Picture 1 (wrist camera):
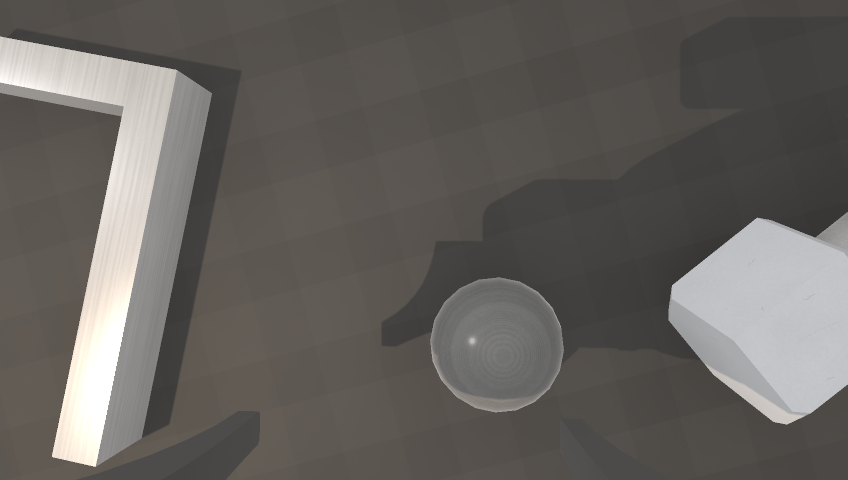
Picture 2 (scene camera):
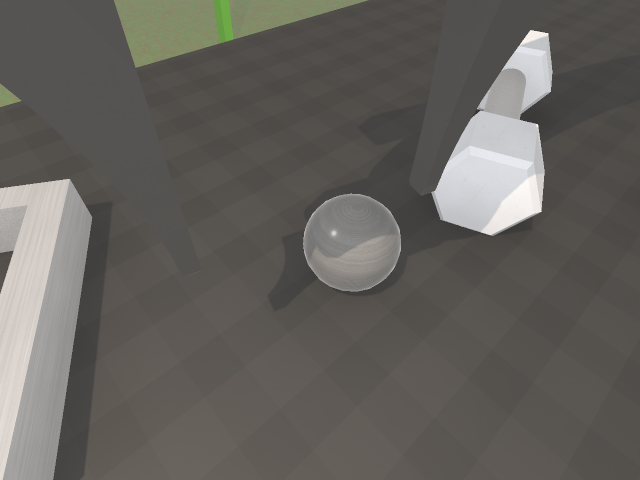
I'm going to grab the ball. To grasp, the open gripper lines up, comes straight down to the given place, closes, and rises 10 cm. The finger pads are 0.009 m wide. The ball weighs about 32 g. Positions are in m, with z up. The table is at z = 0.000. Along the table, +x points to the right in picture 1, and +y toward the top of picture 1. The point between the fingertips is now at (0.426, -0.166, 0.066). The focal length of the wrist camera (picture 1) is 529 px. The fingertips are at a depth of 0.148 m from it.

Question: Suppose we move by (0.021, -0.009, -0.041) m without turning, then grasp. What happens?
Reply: A finger catches its edge, and pushes it aside.

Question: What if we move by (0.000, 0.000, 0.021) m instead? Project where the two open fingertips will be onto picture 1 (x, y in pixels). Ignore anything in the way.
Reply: (229, 454) and (578, 464)

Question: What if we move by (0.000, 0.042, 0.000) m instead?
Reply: (260, 278) and (559, 282)

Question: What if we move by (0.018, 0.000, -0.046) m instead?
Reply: (351, 384) and (581, 389)

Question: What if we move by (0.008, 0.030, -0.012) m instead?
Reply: (300, 313) and (577, 317)

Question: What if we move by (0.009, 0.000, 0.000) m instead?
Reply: (289, 426) and (591, 434)
